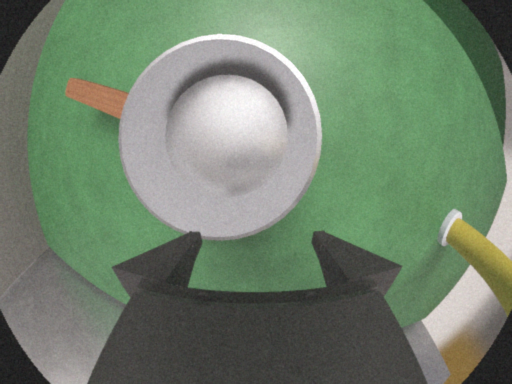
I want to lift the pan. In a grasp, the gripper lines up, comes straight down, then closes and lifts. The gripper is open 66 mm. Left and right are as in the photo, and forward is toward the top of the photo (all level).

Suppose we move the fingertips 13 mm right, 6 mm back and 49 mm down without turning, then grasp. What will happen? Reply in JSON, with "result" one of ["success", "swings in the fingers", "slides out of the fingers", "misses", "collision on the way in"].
{"result": "swings in the fingers"}

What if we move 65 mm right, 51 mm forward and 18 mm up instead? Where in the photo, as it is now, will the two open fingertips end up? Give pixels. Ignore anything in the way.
(336, 157) and (428, 166)

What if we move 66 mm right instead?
(312, 237) and (392, 229)

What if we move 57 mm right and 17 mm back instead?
(293, 259) and (376, 249)

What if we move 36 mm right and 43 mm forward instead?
(263, 165) and (376, 169)
